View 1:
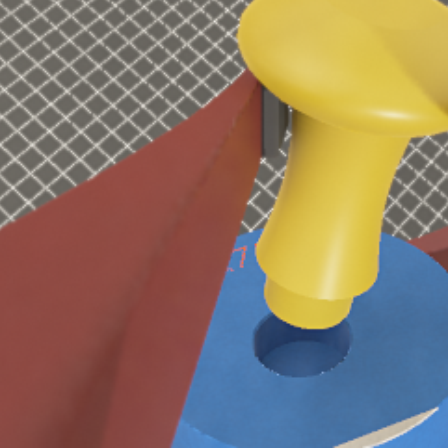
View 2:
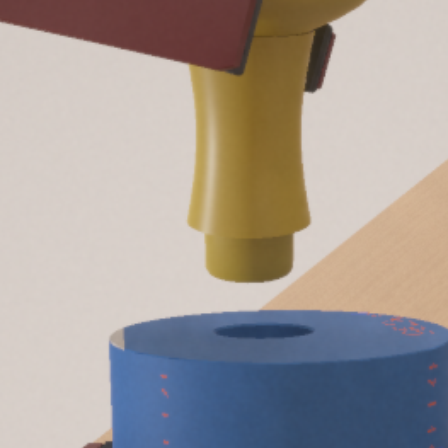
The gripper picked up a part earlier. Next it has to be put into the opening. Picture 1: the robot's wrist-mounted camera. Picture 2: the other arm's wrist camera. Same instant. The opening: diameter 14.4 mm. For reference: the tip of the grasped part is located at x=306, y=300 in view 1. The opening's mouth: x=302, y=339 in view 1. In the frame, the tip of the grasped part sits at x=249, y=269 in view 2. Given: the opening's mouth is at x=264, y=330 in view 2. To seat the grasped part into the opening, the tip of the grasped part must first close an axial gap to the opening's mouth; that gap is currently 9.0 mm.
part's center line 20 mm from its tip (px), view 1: x=336, y=183
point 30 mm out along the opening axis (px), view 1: x=298, y=173
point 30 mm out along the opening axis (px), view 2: x=261, y=120
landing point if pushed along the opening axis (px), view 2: x=250, y=330
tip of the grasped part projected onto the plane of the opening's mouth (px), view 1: x=307, y=347
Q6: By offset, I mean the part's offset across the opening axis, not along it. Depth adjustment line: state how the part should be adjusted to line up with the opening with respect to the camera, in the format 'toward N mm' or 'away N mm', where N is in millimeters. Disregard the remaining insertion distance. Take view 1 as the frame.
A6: away 2 mm
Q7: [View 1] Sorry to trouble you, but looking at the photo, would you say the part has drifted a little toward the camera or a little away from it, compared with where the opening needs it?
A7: toward
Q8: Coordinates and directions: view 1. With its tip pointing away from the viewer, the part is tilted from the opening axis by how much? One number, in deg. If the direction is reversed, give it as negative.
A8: -3.9
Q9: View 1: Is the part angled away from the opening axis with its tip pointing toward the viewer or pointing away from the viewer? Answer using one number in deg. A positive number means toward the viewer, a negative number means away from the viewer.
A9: 3.9
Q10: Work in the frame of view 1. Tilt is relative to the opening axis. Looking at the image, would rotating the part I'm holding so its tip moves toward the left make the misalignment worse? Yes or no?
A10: Yes
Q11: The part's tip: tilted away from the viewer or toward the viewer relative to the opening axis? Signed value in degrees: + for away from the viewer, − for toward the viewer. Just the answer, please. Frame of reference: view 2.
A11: 13.3
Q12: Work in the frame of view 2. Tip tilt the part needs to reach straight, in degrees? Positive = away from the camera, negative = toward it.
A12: -13.3°
